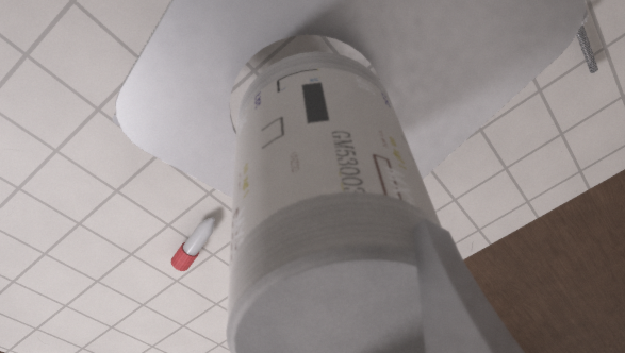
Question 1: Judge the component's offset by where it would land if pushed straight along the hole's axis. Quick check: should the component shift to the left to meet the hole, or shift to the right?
It should shift to the left.
